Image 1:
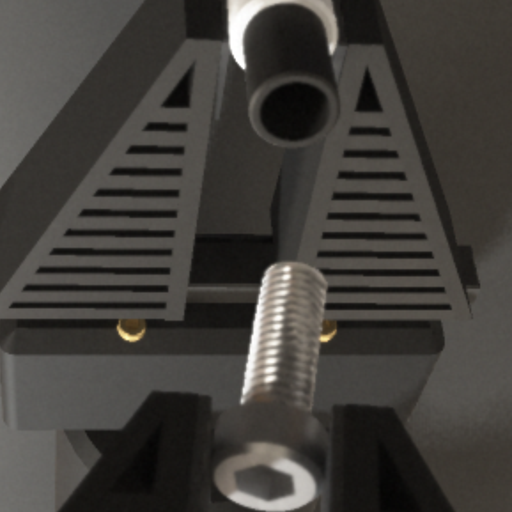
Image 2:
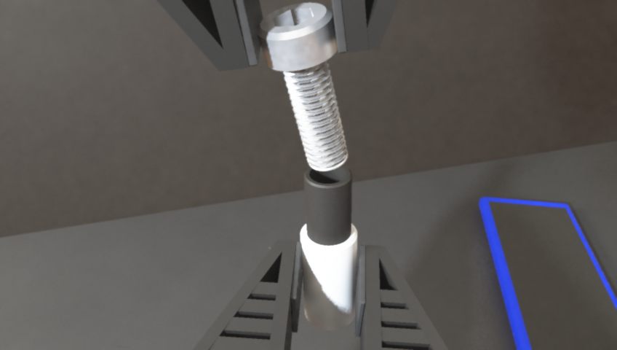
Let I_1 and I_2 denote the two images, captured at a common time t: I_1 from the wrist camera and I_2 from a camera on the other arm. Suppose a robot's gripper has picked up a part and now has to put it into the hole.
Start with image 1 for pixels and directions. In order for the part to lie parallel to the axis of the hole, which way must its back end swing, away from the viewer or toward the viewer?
toward
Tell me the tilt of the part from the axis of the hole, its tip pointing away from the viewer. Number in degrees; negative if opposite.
-5
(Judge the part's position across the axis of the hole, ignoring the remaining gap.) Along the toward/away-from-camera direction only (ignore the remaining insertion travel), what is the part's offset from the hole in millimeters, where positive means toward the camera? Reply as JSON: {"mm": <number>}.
{"mm": -16}
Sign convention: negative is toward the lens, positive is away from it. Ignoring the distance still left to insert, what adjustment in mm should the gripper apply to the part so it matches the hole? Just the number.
-16
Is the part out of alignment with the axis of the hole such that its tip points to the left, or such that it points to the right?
right
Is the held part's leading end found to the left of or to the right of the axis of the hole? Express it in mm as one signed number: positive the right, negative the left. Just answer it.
-3
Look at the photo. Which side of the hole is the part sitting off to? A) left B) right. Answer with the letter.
A
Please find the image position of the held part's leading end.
(294, 281)
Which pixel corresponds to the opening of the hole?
(295, 112)
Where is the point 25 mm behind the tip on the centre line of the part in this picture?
(269, 453)
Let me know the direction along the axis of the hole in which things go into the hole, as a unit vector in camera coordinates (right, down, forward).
[-0.03, -0.64, 0.77]
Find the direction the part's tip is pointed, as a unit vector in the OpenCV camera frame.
[0.15, -0.72, 0.68]
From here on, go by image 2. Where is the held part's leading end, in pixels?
(328, 159)
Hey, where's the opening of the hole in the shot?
(327, 173)
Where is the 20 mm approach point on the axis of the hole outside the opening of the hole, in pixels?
(326, 92)
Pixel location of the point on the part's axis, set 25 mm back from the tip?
(298, 39)
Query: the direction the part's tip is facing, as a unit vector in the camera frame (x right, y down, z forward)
[0.22, 0.76, 0.61]
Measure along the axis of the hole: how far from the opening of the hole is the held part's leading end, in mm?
13 mm
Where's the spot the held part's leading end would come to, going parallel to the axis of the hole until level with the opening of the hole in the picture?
(329, 214)
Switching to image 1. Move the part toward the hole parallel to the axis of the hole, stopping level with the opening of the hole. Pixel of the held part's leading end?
(286, 214)
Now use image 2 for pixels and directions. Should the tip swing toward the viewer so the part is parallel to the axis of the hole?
yes
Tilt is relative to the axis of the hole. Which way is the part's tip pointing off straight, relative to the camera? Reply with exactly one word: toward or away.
away
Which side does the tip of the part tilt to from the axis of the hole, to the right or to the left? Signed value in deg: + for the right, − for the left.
+10
